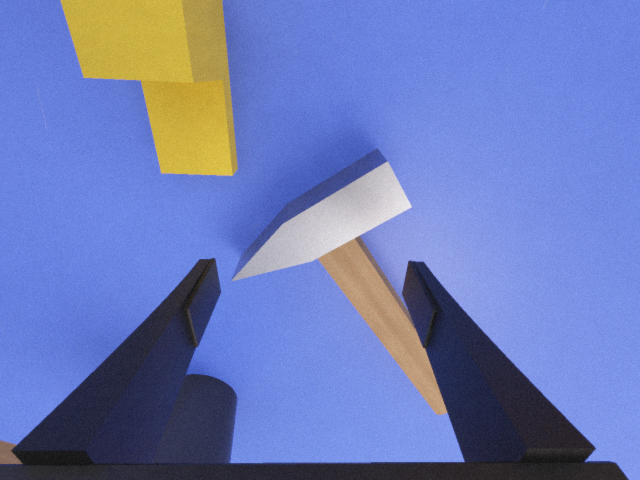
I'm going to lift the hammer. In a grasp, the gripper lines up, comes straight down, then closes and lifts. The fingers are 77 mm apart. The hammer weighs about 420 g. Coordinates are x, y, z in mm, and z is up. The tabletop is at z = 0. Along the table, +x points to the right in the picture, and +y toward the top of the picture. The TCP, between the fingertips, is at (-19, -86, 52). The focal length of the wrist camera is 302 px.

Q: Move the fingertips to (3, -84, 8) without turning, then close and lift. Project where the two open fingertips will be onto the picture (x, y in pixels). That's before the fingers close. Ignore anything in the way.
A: (283, 223) and (425, 225)

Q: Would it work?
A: No

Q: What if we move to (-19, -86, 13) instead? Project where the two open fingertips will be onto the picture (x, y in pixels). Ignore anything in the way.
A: (239, 231) and (385, 233)

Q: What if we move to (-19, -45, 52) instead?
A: (199, 177) and (421, 181)

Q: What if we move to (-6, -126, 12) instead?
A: (270, 290) and (400, 291)

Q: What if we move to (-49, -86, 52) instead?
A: (145, 276) and (333, 277)

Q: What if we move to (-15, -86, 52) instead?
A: (229, 275) and (415, 277)
